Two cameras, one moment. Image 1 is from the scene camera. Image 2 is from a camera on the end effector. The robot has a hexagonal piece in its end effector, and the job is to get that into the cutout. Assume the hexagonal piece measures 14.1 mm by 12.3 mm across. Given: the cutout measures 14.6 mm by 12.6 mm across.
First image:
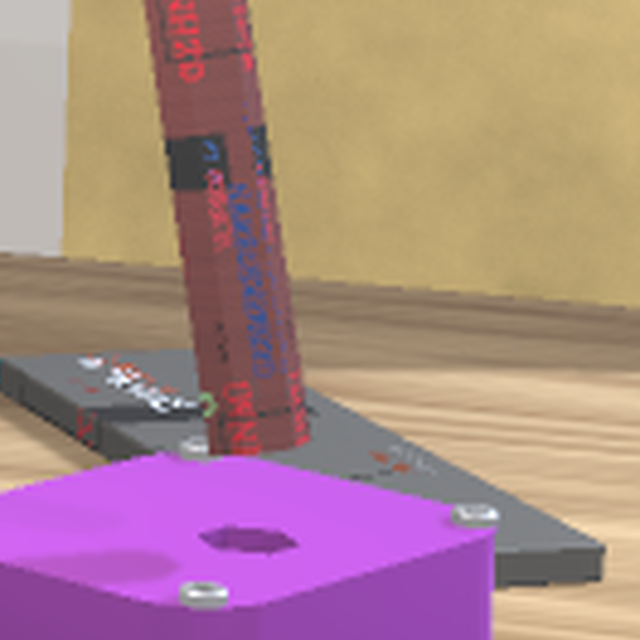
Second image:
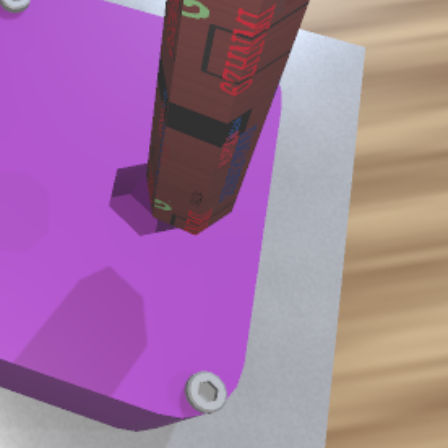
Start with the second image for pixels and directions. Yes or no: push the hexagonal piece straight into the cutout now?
No. Swing the hexagonal piece's top 11.9 deg to the right and 2.6 deg toward the bottom of the picture, pivoting on its lower end. Twist it 18.7 deg clockwise, as seen from its top. Move the hexagonal piece 2.4 mm to the left and 3.6 mm toward the top of the picture. Then guide it straight in.
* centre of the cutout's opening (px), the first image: (248, 540)
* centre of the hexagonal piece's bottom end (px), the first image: (260, 447)
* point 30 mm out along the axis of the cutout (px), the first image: (256, 322)
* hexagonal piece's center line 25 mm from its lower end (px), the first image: (233, 263)
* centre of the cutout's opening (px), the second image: (147, 198)
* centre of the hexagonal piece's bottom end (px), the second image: (188, 193)
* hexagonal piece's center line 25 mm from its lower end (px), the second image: (202, 131)
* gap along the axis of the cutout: 13.8 mm
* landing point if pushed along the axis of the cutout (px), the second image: (164, 217)
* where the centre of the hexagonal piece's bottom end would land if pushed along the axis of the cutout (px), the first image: (256, 548)
